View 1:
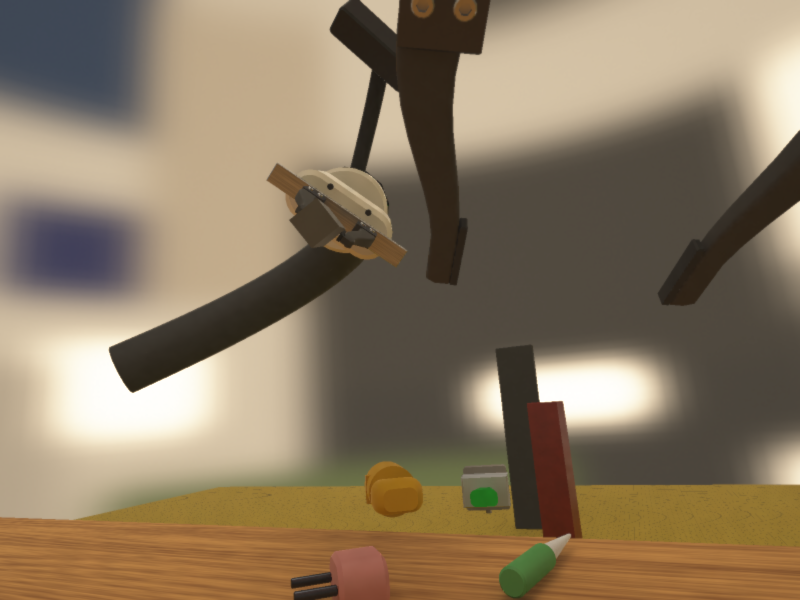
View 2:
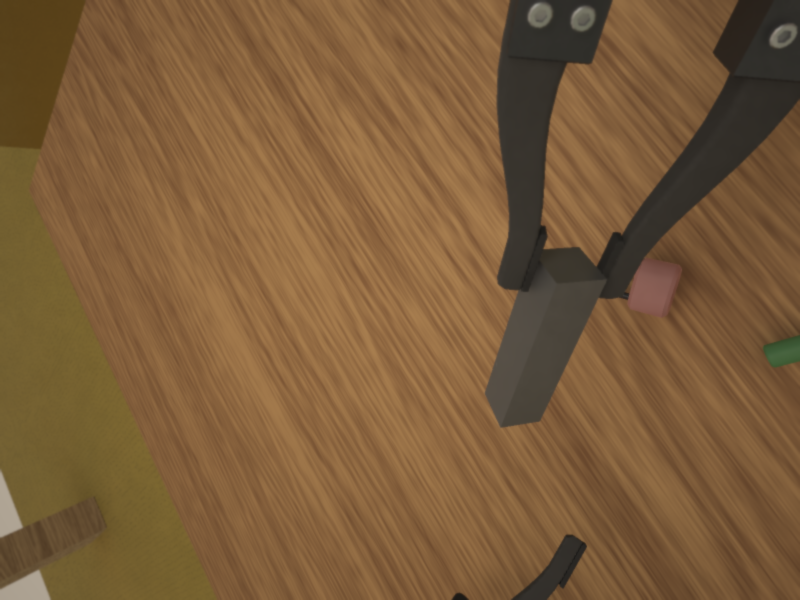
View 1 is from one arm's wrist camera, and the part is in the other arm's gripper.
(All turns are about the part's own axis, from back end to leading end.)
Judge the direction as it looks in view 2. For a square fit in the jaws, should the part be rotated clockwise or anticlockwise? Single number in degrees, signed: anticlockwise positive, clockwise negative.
-17.9
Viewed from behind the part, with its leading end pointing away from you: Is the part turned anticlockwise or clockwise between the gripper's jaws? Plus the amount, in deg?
17.9 degrees anticlockwise
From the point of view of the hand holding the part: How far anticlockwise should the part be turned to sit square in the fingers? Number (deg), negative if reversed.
-17.9
